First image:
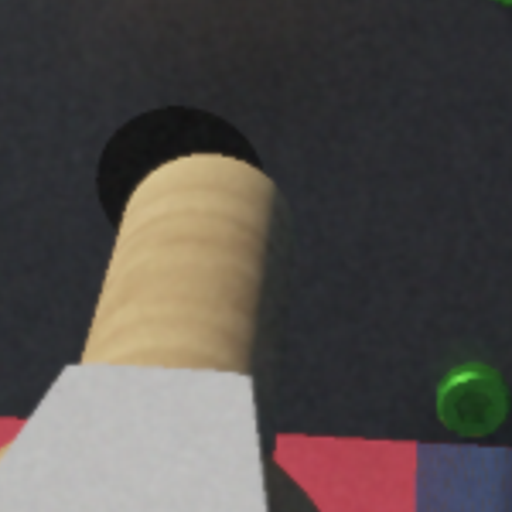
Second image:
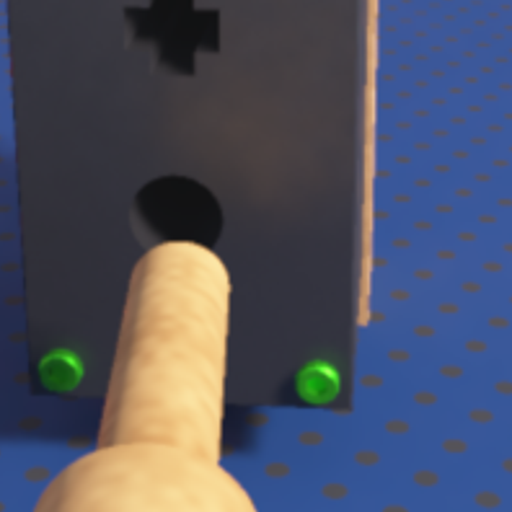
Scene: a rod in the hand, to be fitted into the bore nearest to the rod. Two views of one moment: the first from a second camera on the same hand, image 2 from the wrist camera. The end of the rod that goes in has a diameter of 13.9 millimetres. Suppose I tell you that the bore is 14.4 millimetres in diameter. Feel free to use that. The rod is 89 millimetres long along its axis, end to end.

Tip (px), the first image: [209, 238]
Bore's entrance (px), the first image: [180, 184]
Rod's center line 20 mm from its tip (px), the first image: [190, 338]
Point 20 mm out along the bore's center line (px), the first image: [161, 292]
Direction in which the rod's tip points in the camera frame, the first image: [0.00, -0.45, 0.89]
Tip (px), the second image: [179, 287]
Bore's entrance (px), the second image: [176, 218]
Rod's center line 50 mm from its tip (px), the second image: [151, 497]
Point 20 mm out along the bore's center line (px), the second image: [154, 279]
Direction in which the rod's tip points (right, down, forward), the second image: [0.00, -0.31, 0.95]
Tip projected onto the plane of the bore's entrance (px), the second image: [194, 240]
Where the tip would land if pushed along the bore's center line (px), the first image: [222, 157]

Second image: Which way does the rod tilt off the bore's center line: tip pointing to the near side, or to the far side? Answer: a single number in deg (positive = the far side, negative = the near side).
2

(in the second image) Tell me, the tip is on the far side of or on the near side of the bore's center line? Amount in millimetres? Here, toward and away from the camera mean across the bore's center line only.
Far side, 2.4 mm

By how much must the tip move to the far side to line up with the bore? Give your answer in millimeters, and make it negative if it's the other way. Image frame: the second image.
-2.4

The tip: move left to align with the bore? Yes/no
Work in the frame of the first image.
Yes

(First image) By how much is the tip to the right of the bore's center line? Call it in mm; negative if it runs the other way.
3.1
